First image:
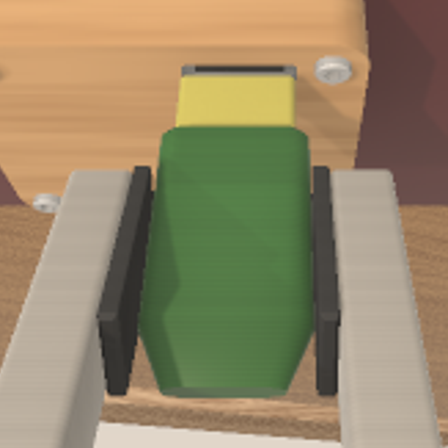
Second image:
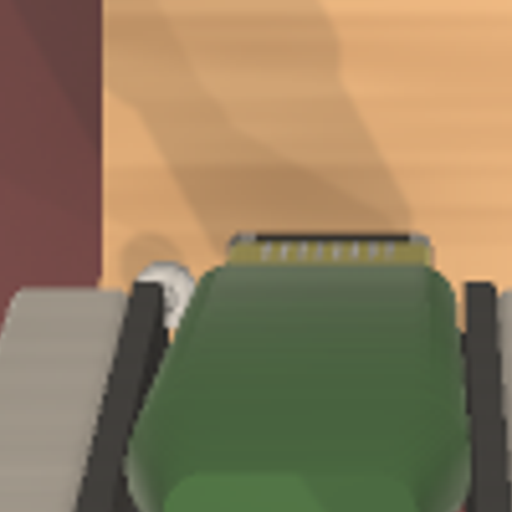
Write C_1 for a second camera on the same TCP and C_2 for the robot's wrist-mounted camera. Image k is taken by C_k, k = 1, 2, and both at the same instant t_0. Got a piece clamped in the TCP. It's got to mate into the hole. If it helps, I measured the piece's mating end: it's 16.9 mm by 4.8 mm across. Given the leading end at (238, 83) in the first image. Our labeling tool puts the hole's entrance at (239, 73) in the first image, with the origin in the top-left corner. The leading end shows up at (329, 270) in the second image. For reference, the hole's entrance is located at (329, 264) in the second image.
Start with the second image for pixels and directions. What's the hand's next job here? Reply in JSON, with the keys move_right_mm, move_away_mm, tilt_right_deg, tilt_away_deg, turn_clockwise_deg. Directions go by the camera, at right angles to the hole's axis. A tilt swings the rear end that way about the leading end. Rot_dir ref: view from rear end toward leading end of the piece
{"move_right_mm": -0.1, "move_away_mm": 0.0, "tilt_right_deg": 0, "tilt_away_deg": 0, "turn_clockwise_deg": 0}
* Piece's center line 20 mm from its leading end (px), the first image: (231, 223)
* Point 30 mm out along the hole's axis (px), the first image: (229, 296)
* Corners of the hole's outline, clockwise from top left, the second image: (227, 232), (431, 232), (431, 295), (227, 295)
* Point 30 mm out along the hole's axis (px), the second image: (301, 436)
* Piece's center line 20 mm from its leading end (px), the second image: (313, 376)
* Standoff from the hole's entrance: 1.5 mm
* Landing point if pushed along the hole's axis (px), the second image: (331, 264)
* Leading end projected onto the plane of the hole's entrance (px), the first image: (238, 73)
